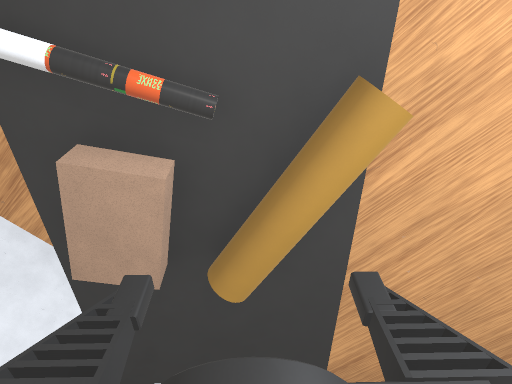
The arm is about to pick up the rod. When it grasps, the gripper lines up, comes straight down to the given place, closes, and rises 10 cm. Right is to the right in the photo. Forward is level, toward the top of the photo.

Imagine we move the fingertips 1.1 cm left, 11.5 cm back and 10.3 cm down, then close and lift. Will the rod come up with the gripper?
No.
